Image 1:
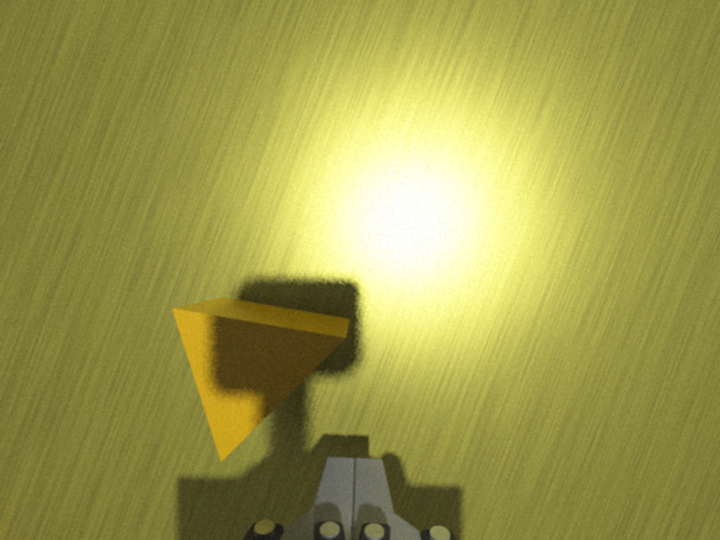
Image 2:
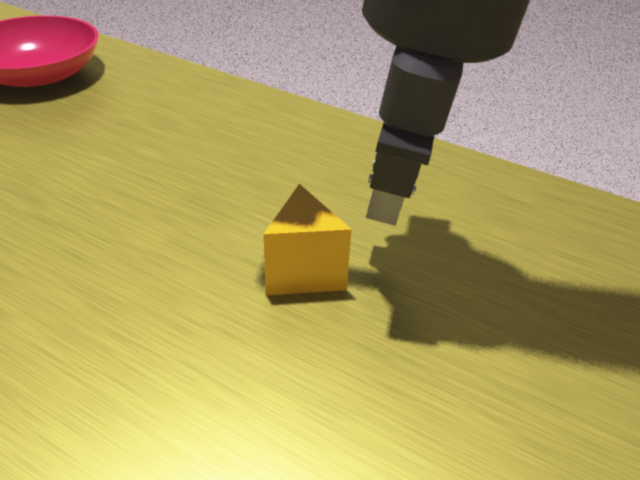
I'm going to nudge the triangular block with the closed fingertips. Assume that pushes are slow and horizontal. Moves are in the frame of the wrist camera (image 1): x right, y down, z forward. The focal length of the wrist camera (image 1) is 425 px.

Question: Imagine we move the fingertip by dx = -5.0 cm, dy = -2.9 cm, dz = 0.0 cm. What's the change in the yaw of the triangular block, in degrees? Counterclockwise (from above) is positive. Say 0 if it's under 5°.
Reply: -56

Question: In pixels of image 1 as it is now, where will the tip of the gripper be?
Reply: (191, 391)

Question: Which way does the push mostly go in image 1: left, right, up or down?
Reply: left

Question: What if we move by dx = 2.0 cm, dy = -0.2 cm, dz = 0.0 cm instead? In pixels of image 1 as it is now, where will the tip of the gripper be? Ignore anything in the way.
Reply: (417, 476)
